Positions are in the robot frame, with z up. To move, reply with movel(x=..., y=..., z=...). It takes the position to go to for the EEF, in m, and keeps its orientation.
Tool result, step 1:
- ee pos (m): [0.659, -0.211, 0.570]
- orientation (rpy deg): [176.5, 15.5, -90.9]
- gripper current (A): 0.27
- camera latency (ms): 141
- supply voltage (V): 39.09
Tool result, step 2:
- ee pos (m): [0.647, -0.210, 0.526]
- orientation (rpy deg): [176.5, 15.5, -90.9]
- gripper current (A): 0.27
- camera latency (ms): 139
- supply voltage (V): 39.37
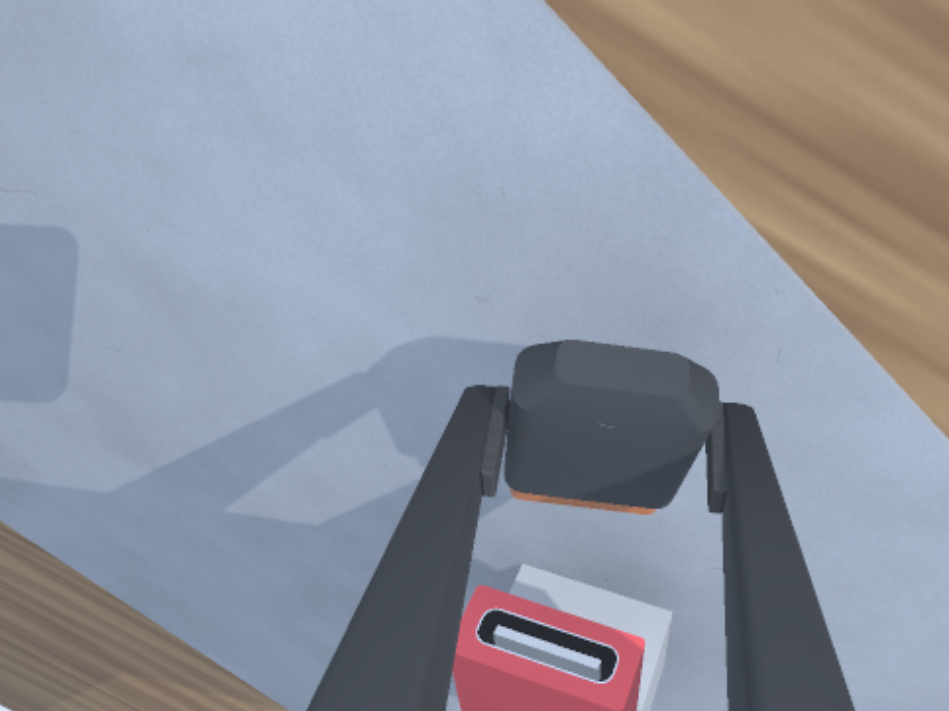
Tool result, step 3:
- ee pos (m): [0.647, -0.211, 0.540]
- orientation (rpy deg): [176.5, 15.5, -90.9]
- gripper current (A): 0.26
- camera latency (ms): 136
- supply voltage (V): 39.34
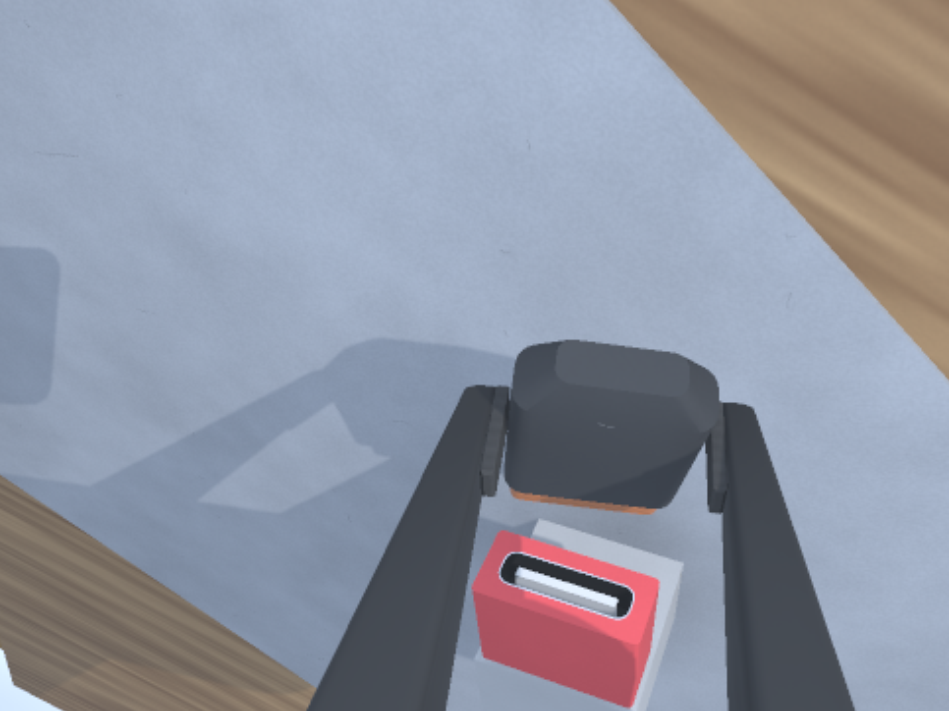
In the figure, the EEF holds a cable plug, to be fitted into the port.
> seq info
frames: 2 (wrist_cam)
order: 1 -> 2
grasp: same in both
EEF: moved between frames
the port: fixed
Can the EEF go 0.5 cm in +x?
movel(x=0.652, y=-0.211, z=0.540)
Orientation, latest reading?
[176.5, 15.5, -90.9]
